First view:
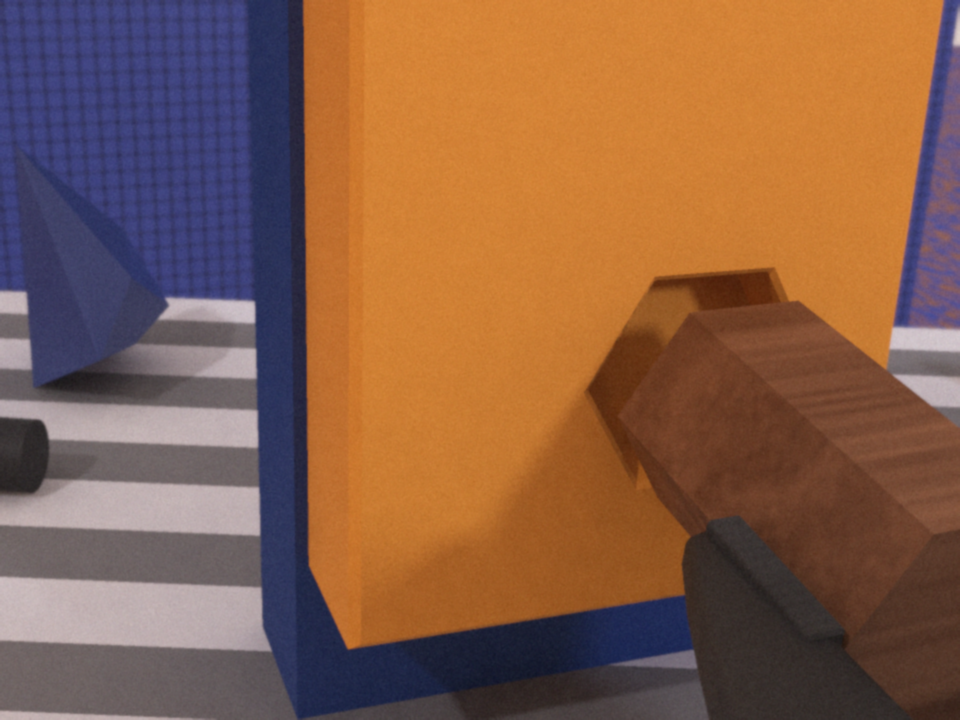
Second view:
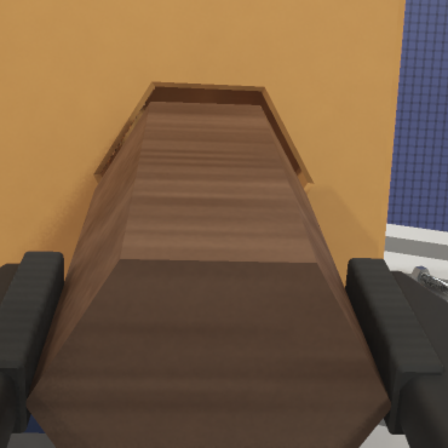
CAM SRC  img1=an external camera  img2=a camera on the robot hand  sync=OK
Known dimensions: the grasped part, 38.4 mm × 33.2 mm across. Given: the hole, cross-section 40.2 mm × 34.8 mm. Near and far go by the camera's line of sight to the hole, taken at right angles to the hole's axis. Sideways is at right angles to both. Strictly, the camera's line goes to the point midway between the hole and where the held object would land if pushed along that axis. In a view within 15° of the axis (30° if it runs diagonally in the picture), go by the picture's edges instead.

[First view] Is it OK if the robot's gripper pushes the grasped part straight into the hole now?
No. Tilt the grasped part's tail end 4.3 degrees up in the image and 6.7 degrees toward the camera, pivoting on its leading end. Then guide it straight in.
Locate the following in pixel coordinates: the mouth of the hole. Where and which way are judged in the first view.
(704, 380)
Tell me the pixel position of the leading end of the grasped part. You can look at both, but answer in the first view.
(726, 401)
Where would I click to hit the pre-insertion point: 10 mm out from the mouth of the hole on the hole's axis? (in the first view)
(734, 404)
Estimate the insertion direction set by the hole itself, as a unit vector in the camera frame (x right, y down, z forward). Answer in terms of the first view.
[-0.33, -0.36, 0.87]
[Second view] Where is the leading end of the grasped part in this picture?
(201, 191)
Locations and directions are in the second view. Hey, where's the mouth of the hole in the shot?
(204, 179)
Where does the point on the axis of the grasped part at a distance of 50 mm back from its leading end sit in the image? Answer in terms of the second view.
(209, 360)
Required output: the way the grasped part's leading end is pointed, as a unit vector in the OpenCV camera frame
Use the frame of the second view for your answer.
[-0.06, -0.29, 0.96]
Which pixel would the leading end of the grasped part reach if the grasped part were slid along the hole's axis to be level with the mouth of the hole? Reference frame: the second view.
(202, 181)
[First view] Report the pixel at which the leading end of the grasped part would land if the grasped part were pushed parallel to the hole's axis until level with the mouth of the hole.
(702, 382)
